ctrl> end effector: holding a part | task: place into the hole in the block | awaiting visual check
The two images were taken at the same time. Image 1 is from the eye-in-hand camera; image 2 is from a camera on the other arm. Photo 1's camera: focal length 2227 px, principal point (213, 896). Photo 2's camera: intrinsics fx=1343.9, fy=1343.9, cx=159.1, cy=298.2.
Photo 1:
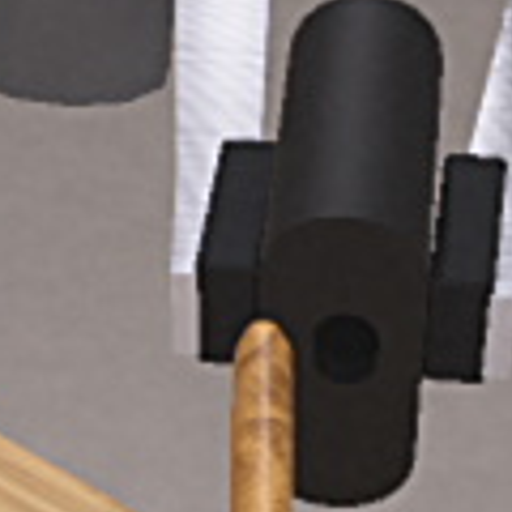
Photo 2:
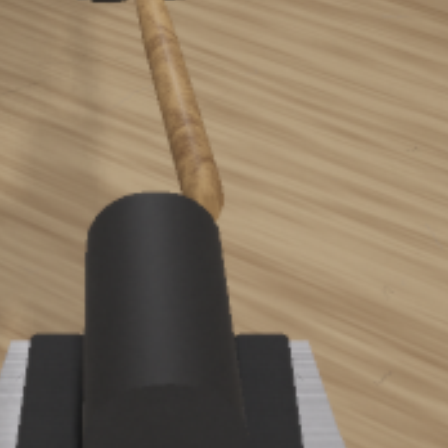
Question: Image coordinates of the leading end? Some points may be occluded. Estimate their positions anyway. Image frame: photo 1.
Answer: (261, 340)
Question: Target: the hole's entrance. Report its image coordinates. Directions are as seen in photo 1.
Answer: (345, 349)
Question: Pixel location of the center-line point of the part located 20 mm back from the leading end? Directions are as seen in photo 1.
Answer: (261, 463)
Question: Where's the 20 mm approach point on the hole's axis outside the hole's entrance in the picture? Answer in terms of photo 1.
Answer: (333, 471)
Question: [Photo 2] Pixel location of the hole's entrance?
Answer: (150, 301)
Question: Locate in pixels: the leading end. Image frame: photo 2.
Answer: (207, 209)
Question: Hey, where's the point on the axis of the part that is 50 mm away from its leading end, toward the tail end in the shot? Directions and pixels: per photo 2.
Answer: (164, 56)
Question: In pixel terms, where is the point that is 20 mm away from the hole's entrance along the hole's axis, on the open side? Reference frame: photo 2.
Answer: (146, 227)
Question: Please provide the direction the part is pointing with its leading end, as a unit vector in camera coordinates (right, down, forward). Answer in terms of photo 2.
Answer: [0.12, 0.59, -0.80]
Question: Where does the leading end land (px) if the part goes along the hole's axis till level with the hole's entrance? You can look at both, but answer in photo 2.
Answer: (212, 246)
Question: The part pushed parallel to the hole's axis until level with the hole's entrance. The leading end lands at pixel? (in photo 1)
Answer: (269, 281)
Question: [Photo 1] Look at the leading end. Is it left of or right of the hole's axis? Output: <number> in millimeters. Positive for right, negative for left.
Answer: -9
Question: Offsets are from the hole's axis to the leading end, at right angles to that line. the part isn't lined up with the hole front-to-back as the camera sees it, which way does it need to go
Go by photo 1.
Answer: back, away from the camera
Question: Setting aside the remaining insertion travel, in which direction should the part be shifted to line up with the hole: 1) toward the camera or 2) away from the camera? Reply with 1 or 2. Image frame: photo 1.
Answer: 2
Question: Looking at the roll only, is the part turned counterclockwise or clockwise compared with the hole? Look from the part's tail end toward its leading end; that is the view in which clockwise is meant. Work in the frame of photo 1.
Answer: Clockwise
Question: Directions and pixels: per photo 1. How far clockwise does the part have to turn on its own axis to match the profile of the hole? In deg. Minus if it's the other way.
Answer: -10
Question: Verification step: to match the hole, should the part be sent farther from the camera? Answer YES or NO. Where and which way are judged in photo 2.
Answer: YES
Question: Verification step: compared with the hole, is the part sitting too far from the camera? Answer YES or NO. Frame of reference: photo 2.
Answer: NO
